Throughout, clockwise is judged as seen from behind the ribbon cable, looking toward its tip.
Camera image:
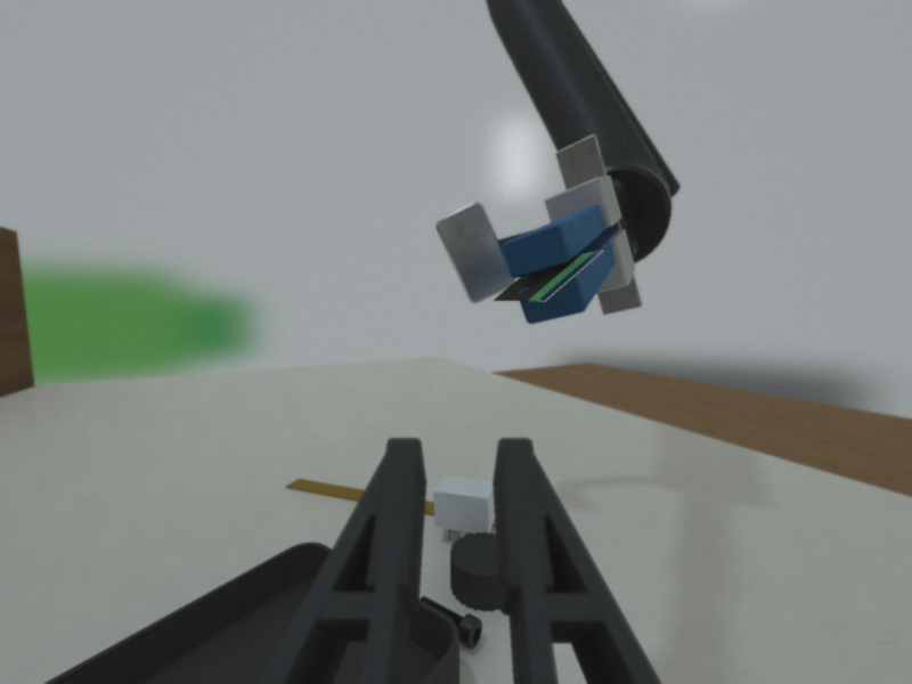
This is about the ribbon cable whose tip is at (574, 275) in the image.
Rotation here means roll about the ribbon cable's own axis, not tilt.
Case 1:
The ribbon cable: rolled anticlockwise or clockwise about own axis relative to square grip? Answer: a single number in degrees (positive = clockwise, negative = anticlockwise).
16.4
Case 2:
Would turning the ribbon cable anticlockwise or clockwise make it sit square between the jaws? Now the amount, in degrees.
16.4° anticlockwise
